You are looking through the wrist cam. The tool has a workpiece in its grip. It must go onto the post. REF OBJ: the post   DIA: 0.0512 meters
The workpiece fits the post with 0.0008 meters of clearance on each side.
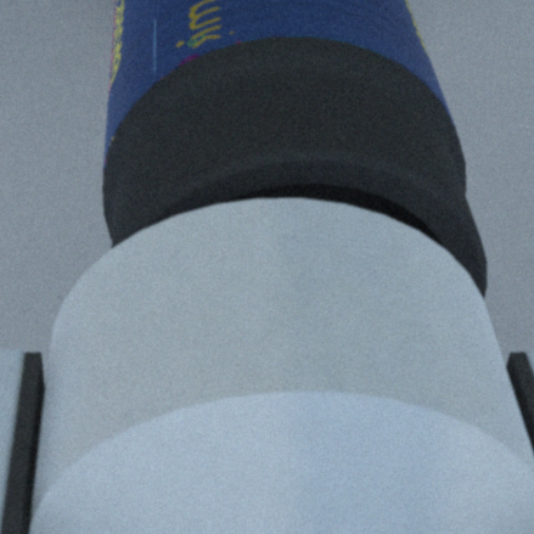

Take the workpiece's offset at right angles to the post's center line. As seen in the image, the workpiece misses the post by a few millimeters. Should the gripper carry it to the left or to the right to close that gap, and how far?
To the right, 5 mm
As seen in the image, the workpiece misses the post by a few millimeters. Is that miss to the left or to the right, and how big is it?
To the left, 5 mm
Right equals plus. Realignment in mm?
5 mm
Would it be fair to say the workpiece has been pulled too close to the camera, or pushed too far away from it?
pushed
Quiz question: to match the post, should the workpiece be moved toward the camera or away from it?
Toward it
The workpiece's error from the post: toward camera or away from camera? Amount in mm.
Away from camera, 2 mm.
